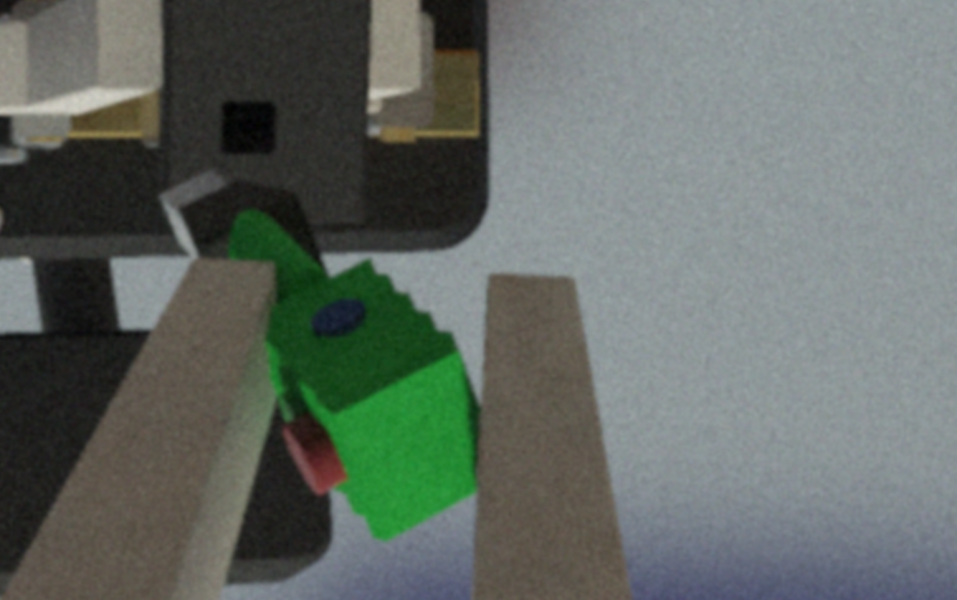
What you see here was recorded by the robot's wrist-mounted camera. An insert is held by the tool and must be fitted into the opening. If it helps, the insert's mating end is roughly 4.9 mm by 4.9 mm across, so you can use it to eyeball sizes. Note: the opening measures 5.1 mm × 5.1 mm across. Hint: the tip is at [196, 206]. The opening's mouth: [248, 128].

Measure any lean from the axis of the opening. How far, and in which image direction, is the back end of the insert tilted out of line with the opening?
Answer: 13° to the right

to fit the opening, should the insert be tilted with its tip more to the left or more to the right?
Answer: right

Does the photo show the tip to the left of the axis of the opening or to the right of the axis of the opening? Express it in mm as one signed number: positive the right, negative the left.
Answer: -5.9

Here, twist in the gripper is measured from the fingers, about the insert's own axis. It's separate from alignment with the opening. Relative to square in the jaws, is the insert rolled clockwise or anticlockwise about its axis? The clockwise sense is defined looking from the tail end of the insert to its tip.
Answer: anticlockwise

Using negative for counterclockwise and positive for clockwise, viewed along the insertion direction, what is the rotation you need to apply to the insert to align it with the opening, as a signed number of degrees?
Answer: +22°

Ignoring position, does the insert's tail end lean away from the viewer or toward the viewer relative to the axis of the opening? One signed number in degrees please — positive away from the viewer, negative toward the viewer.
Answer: 4

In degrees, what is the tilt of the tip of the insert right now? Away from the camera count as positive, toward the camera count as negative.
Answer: -4°

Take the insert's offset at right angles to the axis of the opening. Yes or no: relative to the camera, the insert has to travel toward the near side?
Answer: No

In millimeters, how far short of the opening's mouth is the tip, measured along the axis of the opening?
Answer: 27.9 mm

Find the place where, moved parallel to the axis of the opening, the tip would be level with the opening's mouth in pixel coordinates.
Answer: [179, 112]
